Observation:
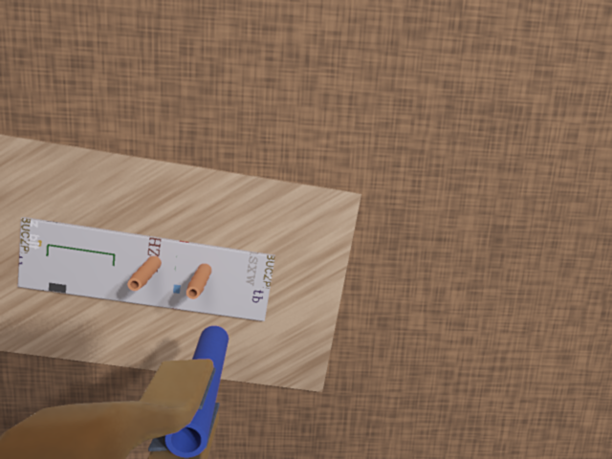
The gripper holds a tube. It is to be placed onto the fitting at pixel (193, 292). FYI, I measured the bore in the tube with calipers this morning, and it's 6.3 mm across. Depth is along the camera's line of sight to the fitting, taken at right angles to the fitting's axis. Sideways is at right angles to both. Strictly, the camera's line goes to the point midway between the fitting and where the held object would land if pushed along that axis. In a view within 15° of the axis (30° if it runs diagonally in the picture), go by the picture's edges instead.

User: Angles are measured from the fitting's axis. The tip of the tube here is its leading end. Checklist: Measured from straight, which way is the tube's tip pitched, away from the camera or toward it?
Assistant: The tip is pitched 2° toward the camera.

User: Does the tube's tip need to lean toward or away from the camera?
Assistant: It needs to lean away from the camera.

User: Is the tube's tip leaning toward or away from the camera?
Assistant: It's leaning toward the camera.

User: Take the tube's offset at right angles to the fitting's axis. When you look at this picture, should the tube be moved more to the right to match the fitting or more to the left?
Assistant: left

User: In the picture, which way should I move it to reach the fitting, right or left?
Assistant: left

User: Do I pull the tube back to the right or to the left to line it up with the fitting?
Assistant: left
